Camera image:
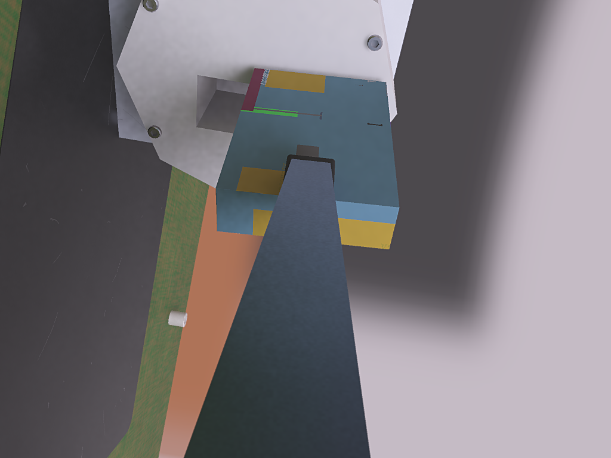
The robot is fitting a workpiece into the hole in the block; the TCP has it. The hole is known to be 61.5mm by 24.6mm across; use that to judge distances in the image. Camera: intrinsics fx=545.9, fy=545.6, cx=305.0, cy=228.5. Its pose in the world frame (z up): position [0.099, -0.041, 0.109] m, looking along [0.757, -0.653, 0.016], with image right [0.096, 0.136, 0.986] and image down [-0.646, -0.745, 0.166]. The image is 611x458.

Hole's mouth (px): (266, 113)
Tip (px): (318, 93)
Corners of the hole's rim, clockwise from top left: (197, 74), (341, 99), (331, 150), (196, 127)
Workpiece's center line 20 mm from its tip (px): (315, 117)
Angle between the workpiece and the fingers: 0°
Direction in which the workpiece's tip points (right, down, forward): [0.07, -0.65, 0.76]
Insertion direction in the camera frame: [0.09, -0.60, 0.79]
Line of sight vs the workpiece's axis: 27°
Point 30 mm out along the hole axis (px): (255, 147)
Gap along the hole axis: 3.1 mm
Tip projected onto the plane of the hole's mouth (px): (318, 90)
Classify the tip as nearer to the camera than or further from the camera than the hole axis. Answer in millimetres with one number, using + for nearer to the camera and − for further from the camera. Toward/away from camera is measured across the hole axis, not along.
+16.6
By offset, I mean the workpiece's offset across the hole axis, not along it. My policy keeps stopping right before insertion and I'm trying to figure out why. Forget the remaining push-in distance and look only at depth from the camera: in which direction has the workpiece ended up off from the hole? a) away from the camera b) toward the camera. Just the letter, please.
b
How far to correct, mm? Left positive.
19.1 mm
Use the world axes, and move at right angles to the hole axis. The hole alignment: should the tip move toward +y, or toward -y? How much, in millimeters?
14.5 mm -y
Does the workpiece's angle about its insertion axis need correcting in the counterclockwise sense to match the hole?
No.
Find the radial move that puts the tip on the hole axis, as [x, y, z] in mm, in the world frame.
[-0.8, -14.5, -20.8]
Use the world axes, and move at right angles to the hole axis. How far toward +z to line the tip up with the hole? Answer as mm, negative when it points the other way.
-20.8
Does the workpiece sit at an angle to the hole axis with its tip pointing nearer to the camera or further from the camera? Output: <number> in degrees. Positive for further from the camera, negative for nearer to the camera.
-3
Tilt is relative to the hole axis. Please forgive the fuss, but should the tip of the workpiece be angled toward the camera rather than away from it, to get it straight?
No
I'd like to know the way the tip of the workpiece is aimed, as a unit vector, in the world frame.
[1.00, -0.01, -0.03]
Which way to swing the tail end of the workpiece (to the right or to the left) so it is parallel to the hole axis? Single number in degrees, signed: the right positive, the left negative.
-2
